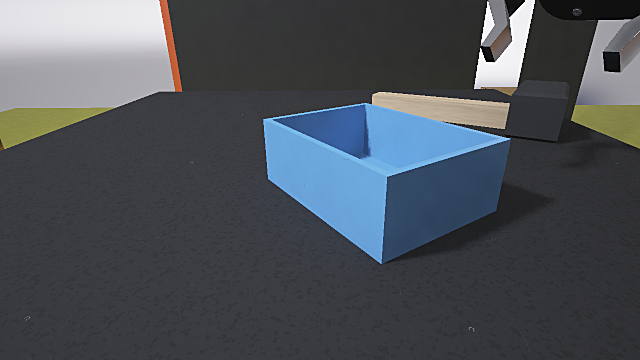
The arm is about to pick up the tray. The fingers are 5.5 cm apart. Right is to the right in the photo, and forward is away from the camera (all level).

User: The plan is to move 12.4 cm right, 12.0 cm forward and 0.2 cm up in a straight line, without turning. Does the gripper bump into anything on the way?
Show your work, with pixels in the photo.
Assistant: Path of the gripper's tip: (541, 57) to (610, 39)
Height above the table: 8.2 cm to 8.5 cm
Nothing is in the way.
Answer: No.
